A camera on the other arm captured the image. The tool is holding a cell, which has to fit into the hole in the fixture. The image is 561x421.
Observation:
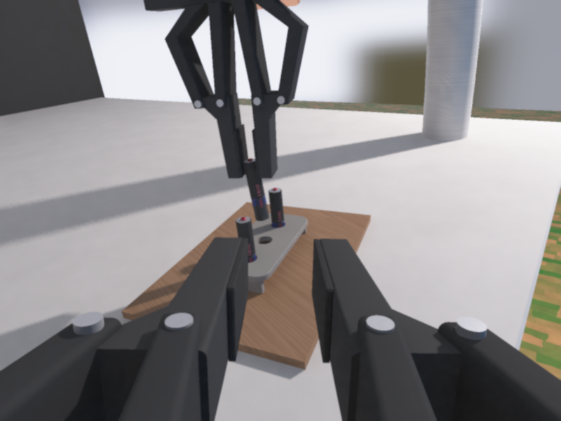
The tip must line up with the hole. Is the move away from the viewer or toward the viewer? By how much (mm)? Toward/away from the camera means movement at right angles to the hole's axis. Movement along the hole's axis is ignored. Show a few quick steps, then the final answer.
Tip at (262, 218), hole at (264, 240)
Gap along the axis ≈ 18.3 mm
Pushed straight in, it lands at (265, 240)
Its miss has a component of 0.0 px away from the viewer
Scale that way ≈ 0.66 px/mm
Offset = 0.0 / 0.66 = 0.0 mm
Final answer: 0.0 mm
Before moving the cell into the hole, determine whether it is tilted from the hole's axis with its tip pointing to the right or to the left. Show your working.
Tip at (262, 218)
30 mm back along its center line: (254, 179)
If it were straight, that would be at (258, 180)
The difference has a component of 3.8 px to the left
At about 1.43 px/mm, that's 3.8 / 1.43 = 2.7 mm
Its top leans asin(2.7 / 30) = 5° that way, so its tip points to the right
Final answer: right
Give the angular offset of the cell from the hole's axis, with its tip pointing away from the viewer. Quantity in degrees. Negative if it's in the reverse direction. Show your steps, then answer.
If it were straight, the cell would be seen about 64° from end-on
It's seen about 69° from end-on
Its top leans 69 - 64 = 5° away from the viewer, so its tip points toward the viewer
Final answer: -5
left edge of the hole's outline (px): (256, 241)
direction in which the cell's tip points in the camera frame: [0.18, 0.92, 0.36]
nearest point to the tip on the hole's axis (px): (262, 218)
